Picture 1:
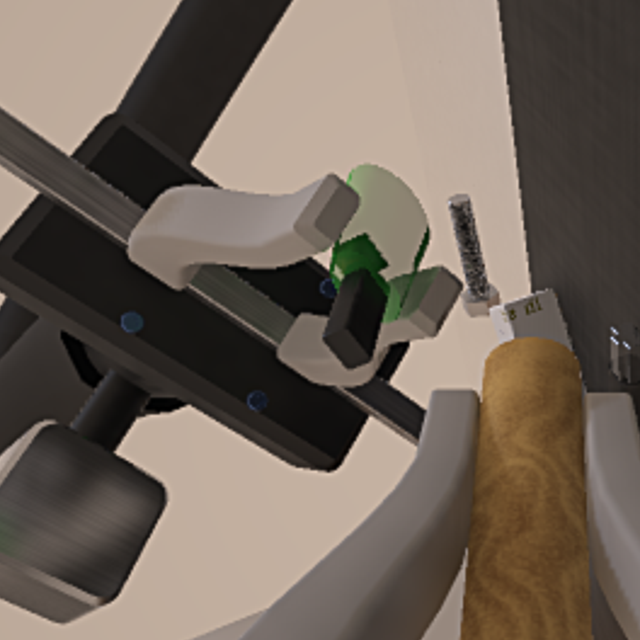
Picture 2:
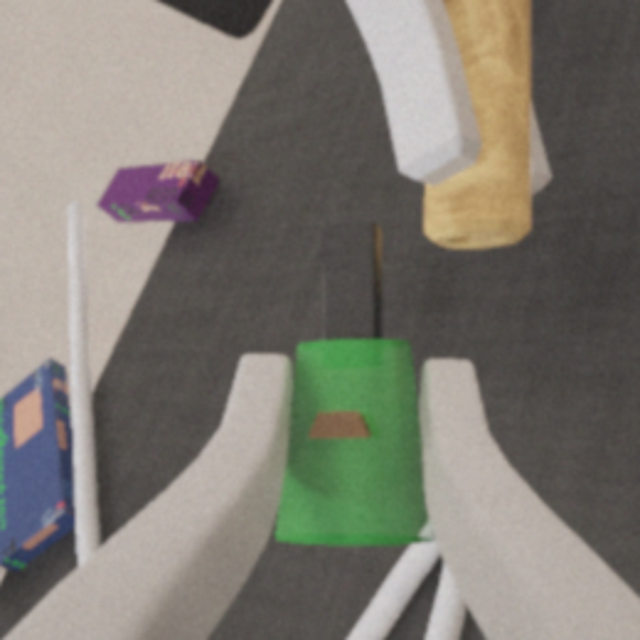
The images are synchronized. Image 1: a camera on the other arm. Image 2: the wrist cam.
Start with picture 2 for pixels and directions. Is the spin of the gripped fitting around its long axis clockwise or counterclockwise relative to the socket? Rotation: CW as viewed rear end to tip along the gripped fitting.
Clockwise
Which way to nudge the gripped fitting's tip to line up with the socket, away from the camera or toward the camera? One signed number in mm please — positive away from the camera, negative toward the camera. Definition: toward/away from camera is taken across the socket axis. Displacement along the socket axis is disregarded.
20.7
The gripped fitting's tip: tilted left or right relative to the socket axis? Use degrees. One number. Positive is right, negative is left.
-2
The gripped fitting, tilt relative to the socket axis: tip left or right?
Left
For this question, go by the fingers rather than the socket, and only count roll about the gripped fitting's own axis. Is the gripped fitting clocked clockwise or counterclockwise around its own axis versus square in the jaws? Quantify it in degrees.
Counterclockwise, 16°
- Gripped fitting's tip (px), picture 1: (346, 349)
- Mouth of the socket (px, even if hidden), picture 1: (531, 376)
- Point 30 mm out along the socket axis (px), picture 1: (534, 260)
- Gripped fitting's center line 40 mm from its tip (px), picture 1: (387, 217)
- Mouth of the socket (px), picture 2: (478, 239)
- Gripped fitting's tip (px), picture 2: (352, 226)
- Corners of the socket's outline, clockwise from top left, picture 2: (446, 239), (490, 232), (510, 239), (466, 246)
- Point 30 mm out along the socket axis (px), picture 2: (476, 426)
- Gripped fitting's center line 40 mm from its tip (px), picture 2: (354, 524)
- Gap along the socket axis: 3.2 mm
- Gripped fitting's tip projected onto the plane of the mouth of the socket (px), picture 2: (353, 204)
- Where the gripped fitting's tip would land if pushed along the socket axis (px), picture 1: (342, 364)
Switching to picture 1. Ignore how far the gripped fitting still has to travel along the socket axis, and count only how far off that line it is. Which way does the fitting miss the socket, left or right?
left
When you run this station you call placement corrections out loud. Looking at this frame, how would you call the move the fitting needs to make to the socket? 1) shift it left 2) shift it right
2
